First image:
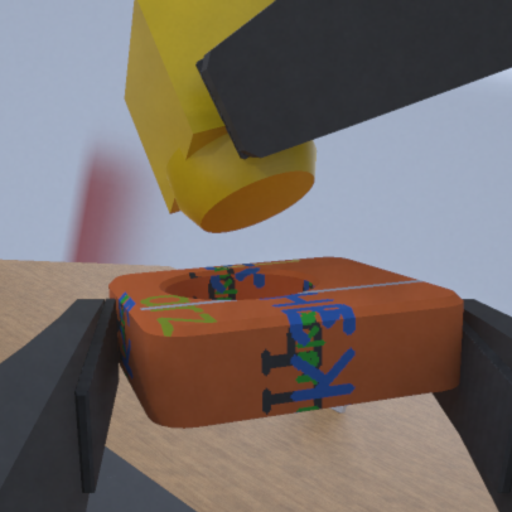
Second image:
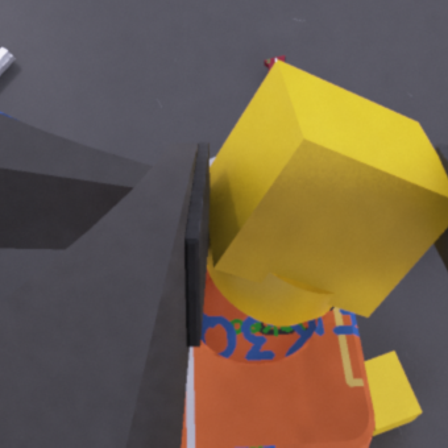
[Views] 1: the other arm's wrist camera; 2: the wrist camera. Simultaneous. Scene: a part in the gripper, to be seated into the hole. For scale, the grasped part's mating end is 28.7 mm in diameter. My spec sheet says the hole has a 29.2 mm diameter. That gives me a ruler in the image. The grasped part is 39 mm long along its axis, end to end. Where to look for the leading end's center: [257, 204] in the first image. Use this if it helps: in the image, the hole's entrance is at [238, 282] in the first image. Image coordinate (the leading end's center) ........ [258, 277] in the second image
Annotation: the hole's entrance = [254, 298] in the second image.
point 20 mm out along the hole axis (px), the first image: [235, 178]
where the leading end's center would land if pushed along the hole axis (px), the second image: [256, 316]
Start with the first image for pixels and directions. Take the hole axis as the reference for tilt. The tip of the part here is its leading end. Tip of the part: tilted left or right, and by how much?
Right by 21°
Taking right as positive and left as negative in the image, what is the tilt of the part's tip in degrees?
21°
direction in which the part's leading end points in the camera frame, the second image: [-0.48, 0.76, 0.45]
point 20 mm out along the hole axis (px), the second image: [256, 244]
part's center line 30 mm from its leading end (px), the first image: [201, 74]
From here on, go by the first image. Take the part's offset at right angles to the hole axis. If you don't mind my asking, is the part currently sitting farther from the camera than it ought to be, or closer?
farther
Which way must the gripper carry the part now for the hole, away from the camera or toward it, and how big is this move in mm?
Toward the camera, 2 mm.
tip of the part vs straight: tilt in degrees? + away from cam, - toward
-25°
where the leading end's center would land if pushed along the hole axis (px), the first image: [259, 280]
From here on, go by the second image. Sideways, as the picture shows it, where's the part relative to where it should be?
Too far right
